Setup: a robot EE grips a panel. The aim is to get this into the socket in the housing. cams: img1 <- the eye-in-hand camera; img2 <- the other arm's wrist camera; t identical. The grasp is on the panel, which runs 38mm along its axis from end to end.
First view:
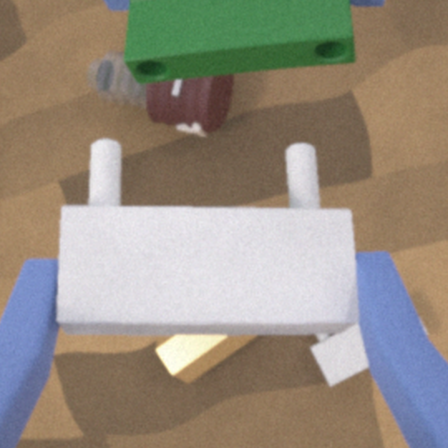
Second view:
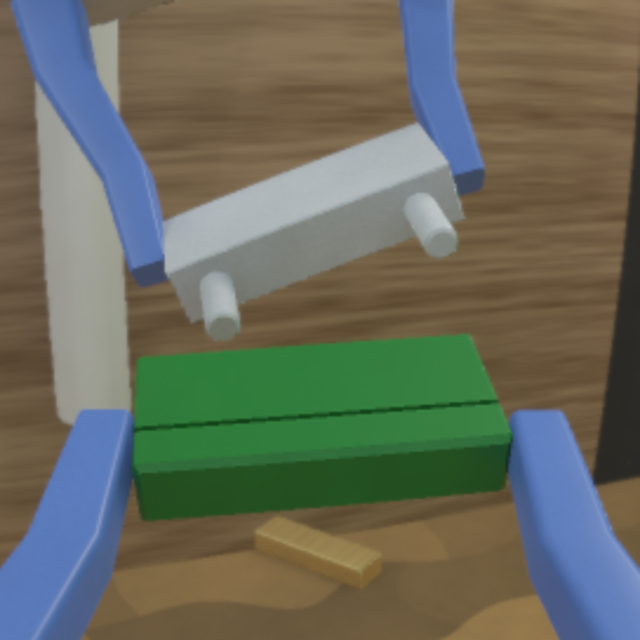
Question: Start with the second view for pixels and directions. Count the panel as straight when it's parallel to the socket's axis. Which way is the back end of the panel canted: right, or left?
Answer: It's canted left.

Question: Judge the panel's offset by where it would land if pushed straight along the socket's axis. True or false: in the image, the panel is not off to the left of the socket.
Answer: True

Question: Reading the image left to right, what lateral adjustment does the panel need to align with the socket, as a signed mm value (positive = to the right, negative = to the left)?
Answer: -7.2 mm

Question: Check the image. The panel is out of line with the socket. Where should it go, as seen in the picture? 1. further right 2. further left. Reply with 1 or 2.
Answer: 2
